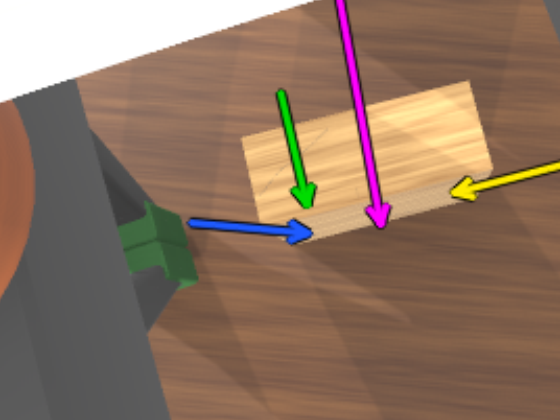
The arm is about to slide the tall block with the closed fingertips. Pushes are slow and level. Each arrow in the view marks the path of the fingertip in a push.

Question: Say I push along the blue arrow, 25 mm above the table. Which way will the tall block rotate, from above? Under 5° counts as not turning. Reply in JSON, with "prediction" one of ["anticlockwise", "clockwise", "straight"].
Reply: {"prediction": "anticlockwise"}
